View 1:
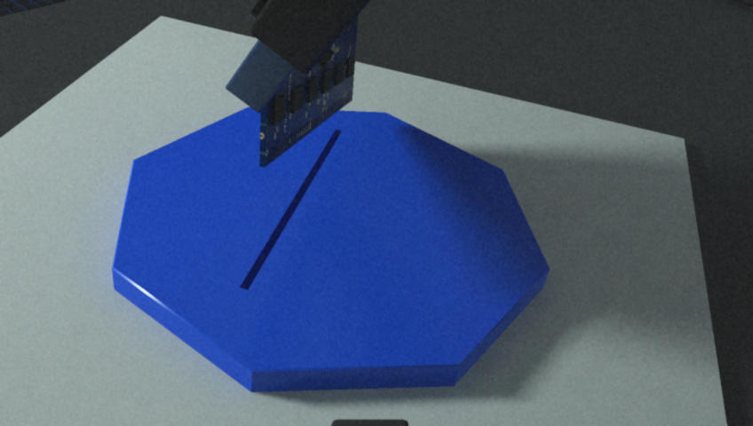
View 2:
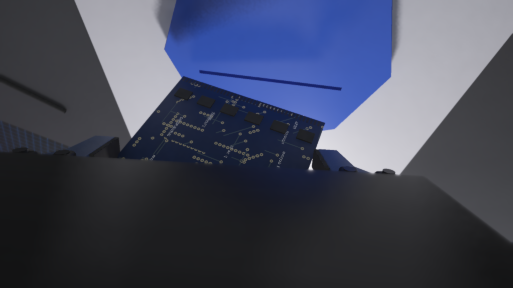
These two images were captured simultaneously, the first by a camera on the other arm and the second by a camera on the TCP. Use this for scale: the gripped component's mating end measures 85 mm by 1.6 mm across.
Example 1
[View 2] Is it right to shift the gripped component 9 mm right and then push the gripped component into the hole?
Not yet. Swing the gripped component's rear end 15 deg right and 8 deg to the near side, pivoting on its leading end. Then make that move, and guide it straight in.

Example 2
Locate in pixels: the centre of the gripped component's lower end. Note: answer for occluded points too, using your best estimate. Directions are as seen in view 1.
(313, 127)

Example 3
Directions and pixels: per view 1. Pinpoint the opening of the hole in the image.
(298, 197)

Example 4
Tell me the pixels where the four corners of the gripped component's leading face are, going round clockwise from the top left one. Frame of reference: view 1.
(262, 164), (346, 101), (350, 101), (268, 165)

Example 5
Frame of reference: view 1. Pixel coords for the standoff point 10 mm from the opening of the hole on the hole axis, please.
(300, 170)

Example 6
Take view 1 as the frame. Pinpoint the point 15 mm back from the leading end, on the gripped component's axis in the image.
(316, 77)

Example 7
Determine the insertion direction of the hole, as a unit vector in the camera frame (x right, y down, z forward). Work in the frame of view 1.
[-0.13, 0.79, 0.60]

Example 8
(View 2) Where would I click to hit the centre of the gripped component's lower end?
(250, 99)

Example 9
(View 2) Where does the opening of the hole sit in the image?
(269, 80)

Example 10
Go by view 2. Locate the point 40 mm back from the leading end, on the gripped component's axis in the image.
(217, 155)

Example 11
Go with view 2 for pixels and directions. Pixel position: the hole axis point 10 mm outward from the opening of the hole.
(268, 90)

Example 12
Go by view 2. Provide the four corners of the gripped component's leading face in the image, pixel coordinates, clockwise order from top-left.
(186, 76), (321, 121), (320, 123), (187, 79)

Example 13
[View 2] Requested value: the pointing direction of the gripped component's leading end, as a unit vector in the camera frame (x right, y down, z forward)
[0.39, -0.76, 0.52]

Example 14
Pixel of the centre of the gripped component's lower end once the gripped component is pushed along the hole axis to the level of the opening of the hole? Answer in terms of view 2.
(254, 78)

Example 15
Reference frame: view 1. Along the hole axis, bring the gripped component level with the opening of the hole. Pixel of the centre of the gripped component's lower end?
(309, 181)

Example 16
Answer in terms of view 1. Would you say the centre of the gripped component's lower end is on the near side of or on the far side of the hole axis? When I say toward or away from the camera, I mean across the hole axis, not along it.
far side

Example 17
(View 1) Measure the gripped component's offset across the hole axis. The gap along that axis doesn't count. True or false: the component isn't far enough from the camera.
False
